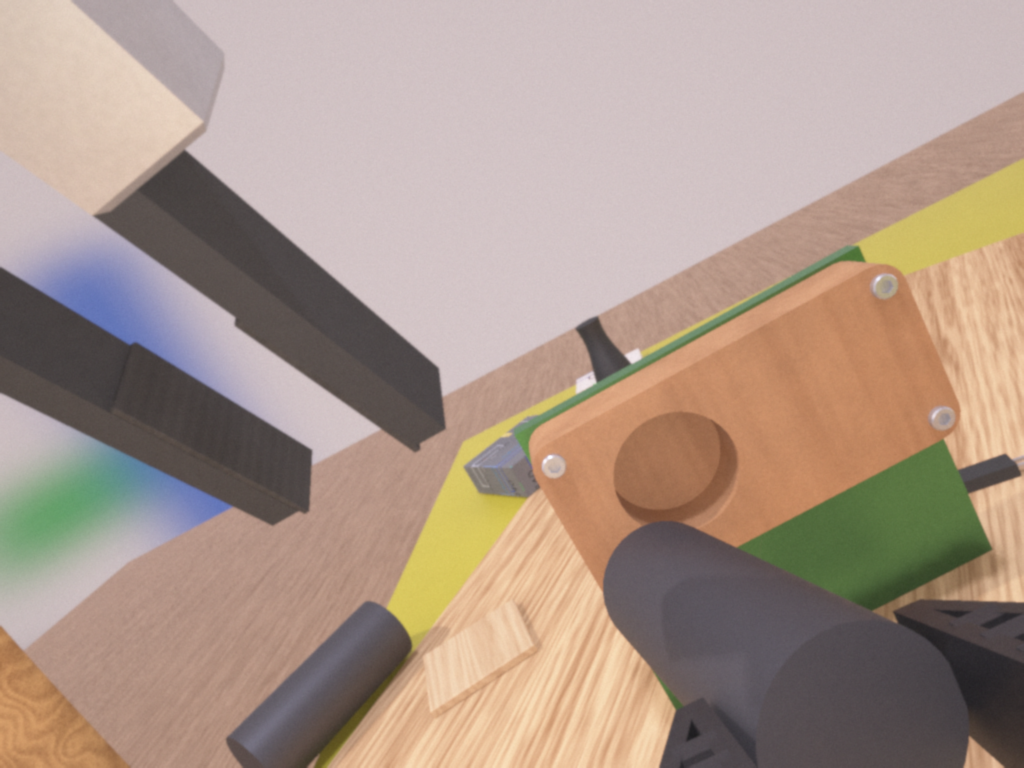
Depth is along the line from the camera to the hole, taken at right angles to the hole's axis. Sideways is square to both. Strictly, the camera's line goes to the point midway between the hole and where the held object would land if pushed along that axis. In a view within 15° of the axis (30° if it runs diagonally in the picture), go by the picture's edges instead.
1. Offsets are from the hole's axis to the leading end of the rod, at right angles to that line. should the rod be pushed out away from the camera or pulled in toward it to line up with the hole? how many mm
pulled in toward the camera, 19 mm
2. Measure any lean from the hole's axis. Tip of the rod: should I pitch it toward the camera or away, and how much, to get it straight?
Toward, 8.0°
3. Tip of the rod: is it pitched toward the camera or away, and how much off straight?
Away, 8.0°
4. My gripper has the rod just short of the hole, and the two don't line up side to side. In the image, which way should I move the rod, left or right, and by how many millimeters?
Right, 16 mm
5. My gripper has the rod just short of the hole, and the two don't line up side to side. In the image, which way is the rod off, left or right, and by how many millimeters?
Left, 16 mm
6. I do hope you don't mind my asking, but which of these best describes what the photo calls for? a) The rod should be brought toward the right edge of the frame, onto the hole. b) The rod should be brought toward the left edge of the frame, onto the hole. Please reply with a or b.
a
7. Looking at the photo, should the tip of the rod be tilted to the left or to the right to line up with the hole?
To the right.
